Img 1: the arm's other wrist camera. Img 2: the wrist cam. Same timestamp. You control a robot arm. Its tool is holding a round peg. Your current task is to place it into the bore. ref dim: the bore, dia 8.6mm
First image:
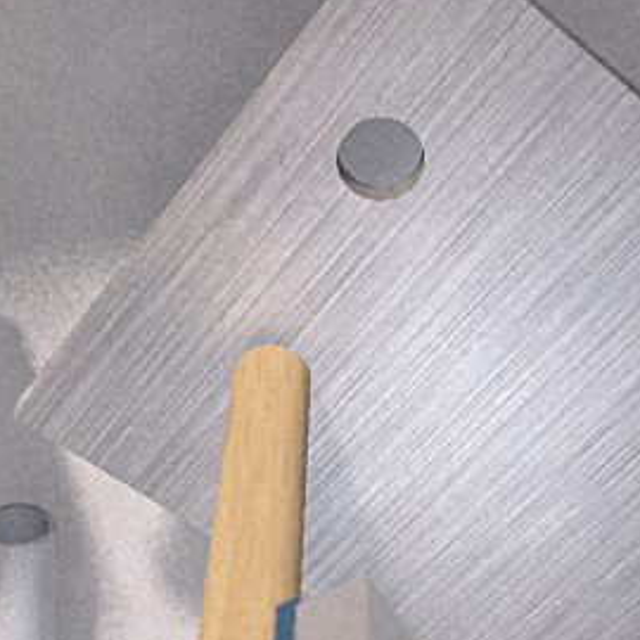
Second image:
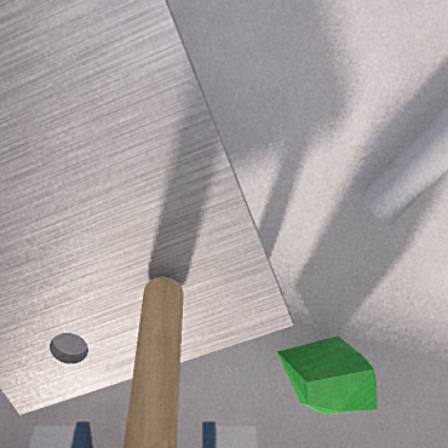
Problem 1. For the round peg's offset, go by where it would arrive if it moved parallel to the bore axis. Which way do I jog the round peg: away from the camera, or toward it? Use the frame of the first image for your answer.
toward
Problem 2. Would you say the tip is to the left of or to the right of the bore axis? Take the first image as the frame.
Left
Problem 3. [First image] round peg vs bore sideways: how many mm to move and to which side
10.1 mm, right
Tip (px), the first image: [271, 379]
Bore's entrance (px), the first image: [380, 159]
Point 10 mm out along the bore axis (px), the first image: [381, 204]
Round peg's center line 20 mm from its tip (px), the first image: [262, 489]
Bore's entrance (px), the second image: [69, 348]
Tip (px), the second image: [163, 294]
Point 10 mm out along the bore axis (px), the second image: [62, 376]
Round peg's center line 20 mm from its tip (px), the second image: [158, 350]
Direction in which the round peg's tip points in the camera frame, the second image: [0.00, -0.60, 0.80]
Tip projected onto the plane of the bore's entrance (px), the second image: [163, 289]
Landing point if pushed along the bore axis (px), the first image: [272, 370]
